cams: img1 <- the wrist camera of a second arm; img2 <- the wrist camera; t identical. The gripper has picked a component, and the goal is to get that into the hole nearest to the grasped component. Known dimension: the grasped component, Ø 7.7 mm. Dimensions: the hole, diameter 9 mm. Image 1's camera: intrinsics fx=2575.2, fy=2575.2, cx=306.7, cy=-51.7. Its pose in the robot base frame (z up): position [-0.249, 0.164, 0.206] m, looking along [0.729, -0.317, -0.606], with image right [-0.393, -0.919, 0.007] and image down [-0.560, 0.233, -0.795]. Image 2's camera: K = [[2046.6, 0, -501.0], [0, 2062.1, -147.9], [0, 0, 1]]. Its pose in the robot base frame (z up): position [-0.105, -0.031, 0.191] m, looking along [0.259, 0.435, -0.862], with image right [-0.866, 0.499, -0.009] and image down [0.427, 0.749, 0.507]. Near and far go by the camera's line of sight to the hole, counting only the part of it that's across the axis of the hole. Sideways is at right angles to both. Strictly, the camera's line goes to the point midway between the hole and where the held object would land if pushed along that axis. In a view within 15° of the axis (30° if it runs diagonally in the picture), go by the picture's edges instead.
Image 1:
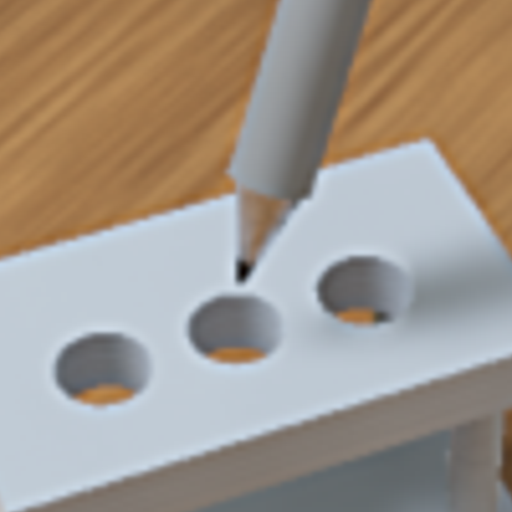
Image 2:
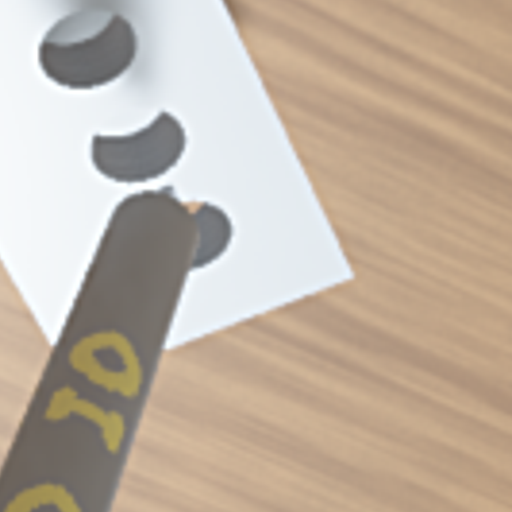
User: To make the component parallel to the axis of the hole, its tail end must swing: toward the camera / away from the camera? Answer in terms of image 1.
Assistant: Toward
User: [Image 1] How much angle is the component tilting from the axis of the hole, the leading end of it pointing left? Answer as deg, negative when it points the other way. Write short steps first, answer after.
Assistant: Leading end at (240, 283)
20 mm back along its center line: (303, 75)
If it were straight, that would be at (238, 112)
The difference has a component of 67.2 px right
At about 11.67 px/mm, that's 67.2 / 11.67 = 5.8 mm
Its tail end leans asin(5.8 / 20) = 17° that way, so its leading end points left
Answer: 17
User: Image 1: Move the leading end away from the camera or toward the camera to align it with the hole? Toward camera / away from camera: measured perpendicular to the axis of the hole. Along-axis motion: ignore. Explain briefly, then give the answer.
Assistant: Image 1: leading end at (240, 283), hole at (236, 328)
Image 2: leading end at (170, 188), hole at (137, 145)
Let g be the gap along the axis, d the offset away from image 1's camera, and s the offset to the right in image 1
s ≈ 0.4 mm
In image 1 it looks 4.0 mm out along the axis: 0.7 g + 0.72 d = 4.0
In image 2 it looks 1.2 mm across the axis (right is positive): -0.95 d + 0.3 s = 1.2
Solving: g = 6.9 mm, d = -1.1 mm
Answer: Away
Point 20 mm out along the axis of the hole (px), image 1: (234, 164)
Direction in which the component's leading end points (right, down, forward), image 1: [-0.28, 0.93, 0.22]
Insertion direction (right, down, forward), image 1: [-0.01, 0.80, 0.61]
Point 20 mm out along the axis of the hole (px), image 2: (198, 292)
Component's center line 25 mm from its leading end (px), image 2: (124, 308)
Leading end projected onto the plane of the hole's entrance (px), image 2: (150, 141)
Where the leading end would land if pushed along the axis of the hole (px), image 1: (240, 337)
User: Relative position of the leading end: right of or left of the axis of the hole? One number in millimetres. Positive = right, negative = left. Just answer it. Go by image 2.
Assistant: 1.2
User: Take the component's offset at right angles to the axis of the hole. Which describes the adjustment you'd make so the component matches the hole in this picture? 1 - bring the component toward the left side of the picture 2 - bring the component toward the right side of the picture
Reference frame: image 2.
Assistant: 1
